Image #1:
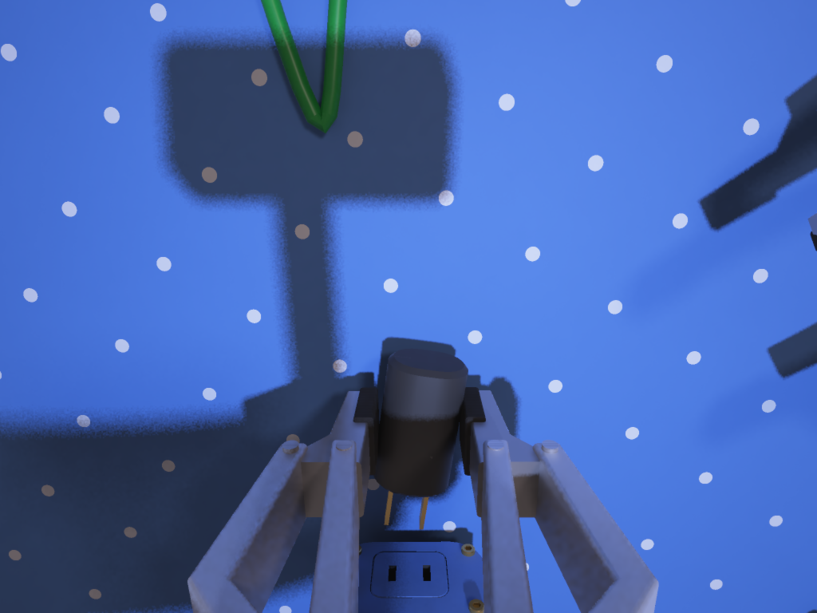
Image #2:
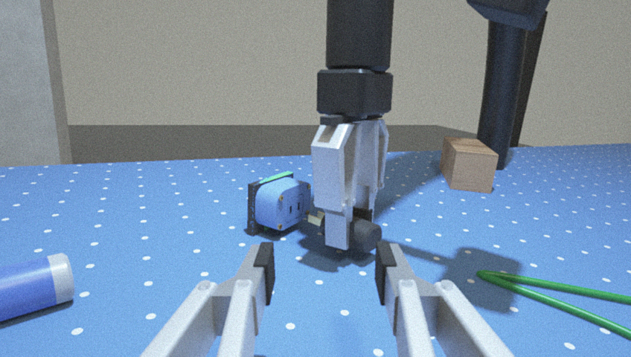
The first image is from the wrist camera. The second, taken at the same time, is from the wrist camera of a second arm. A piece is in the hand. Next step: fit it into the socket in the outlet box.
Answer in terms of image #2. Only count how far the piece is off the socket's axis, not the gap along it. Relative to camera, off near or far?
Far

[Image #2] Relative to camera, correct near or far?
Near

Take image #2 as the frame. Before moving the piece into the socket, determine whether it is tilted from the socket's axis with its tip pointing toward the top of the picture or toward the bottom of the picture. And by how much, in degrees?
Up, 3.3°

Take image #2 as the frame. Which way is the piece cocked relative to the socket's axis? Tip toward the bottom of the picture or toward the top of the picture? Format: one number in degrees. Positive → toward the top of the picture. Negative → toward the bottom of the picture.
3.3

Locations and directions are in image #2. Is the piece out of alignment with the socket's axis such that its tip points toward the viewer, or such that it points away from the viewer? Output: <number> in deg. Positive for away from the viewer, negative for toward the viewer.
7.8

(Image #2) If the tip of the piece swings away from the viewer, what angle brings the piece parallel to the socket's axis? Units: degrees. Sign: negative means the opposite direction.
-7.8

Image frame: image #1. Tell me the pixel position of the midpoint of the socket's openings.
[409, 573]

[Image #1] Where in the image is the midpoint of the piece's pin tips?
[403, 522]

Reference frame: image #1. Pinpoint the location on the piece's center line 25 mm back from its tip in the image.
[413, 462]

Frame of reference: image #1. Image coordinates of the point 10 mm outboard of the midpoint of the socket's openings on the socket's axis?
[409, 550]

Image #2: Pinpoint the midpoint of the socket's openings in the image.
[294, 207]

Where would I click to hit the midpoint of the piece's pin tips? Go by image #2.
[313, 216]

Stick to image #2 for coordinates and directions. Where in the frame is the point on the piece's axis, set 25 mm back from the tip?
[335, 224]

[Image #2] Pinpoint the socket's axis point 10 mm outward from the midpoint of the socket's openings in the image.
[303, 210]

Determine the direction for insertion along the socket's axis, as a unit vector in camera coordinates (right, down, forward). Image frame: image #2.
[-0.85, -0.20, 0.49]

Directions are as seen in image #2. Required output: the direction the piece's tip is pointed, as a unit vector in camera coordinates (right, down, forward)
[-0.76, -0.23, 0.61]

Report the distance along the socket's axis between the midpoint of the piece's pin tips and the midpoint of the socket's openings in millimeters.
19.0 mm

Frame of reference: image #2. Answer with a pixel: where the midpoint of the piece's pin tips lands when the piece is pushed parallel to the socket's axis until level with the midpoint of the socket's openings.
[295, 211]

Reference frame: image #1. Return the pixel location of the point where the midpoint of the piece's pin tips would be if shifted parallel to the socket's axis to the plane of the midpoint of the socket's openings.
[404, 565]
